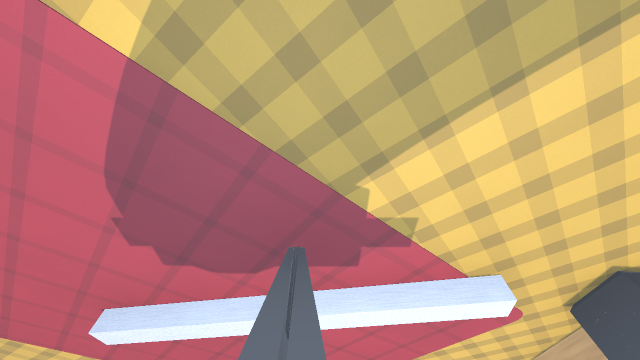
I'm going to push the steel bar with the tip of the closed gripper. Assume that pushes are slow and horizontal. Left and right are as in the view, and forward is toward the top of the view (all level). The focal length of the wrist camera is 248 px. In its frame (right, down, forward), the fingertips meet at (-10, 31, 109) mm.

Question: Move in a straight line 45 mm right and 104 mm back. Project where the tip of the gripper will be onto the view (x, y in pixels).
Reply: (370, 348)

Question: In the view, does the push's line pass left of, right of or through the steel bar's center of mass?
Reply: Right of it

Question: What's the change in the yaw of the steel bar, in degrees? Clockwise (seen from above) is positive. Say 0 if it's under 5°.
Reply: 29

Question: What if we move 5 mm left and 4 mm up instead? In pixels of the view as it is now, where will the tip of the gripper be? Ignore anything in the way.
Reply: (285, 259)

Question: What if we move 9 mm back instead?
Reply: (298, 264)
